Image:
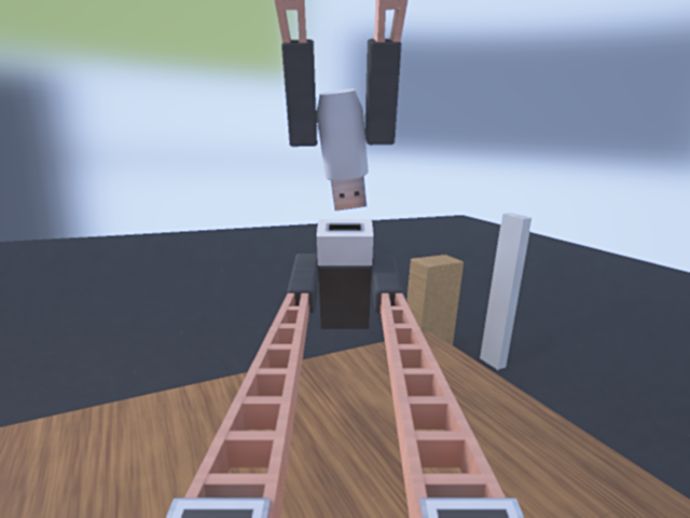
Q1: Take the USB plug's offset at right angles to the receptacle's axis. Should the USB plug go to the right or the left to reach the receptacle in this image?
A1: The left

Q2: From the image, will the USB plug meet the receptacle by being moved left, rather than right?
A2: Yes

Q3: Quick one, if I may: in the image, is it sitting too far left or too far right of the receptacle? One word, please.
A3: right

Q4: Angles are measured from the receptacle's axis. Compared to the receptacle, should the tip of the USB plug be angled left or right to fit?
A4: Left.

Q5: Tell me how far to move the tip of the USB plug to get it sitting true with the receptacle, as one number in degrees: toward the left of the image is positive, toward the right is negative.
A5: 7°

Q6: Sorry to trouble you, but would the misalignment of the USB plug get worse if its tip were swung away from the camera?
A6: No
